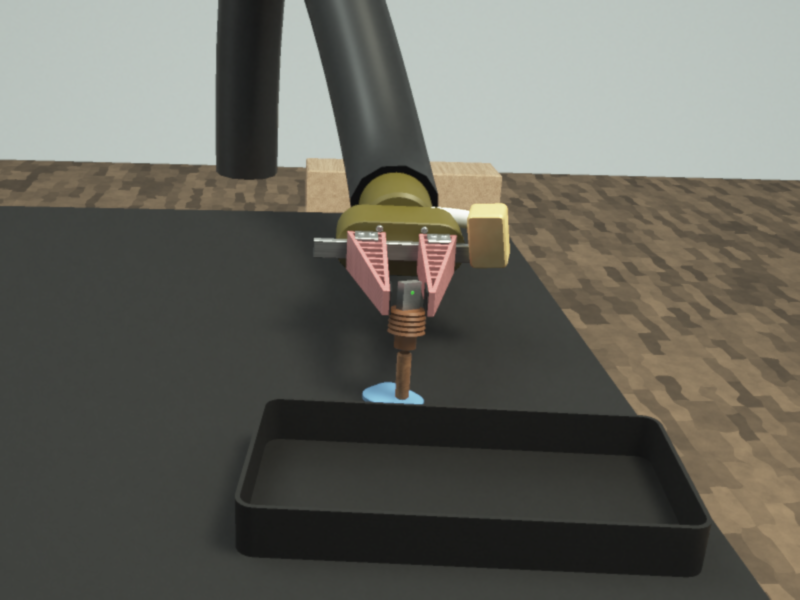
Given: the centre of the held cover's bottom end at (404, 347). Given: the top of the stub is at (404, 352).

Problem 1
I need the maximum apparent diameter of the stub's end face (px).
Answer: 10
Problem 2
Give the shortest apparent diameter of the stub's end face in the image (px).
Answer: 4
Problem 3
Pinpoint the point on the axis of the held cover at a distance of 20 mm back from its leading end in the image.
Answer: (407, 318)
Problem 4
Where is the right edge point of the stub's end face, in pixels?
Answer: (409, 352)
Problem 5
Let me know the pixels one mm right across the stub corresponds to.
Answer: 1.5
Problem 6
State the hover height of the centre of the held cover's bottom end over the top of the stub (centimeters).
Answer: 0.34
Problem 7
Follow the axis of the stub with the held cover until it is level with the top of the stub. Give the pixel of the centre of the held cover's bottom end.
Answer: (404, 352)
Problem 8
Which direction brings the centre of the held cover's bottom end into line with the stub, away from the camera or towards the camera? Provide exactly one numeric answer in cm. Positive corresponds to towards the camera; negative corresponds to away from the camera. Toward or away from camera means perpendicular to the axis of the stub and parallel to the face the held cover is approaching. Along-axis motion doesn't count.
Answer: 0.01
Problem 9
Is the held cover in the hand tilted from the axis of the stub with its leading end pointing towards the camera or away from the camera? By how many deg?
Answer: 9.5° towards
